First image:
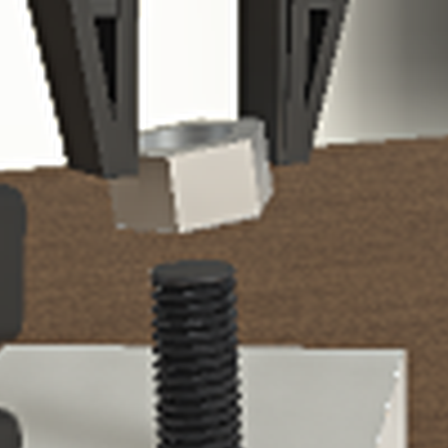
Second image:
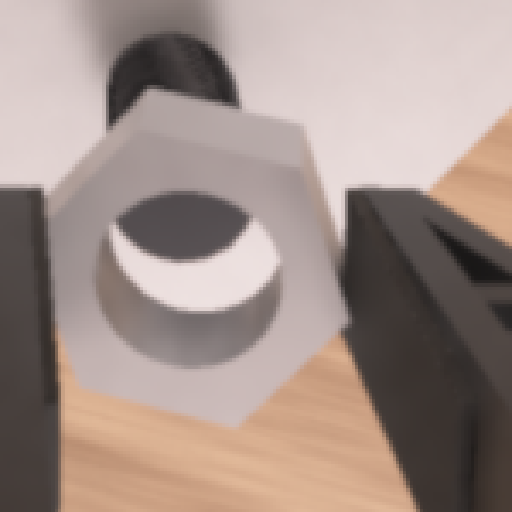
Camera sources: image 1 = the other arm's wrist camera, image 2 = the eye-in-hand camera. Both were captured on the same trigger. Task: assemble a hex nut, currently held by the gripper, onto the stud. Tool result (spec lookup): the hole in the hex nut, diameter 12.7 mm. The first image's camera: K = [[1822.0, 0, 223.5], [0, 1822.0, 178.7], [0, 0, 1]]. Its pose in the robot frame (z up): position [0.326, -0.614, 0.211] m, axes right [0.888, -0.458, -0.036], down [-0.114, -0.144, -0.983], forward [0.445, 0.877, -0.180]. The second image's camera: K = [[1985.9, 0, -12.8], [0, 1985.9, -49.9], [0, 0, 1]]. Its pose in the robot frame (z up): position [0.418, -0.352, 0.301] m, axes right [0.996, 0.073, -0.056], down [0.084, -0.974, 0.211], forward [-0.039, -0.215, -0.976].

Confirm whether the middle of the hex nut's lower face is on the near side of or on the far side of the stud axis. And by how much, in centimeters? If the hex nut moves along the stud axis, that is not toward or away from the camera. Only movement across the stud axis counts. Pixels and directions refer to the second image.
0.0 cm
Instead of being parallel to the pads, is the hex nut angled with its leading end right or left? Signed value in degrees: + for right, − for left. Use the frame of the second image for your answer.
9
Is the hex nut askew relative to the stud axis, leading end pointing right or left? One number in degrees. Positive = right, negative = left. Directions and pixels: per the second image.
6
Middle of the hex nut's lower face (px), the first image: (195, 211)
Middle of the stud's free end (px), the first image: (192, 268)
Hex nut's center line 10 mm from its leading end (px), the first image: (185, 137)
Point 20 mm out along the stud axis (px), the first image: (186, 119)
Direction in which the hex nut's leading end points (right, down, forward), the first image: [0.13, 0.96, 0.23]
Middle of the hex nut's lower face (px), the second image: (197, 228)
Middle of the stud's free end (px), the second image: (182, 193)
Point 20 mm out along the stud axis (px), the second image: (194, 292)
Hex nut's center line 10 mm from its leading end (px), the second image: (187, 279)
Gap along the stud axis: 0.8 cm
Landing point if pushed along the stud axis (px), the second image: (192, 193)
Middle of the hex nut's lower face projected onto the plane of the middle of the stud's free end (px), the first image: (197, 267)
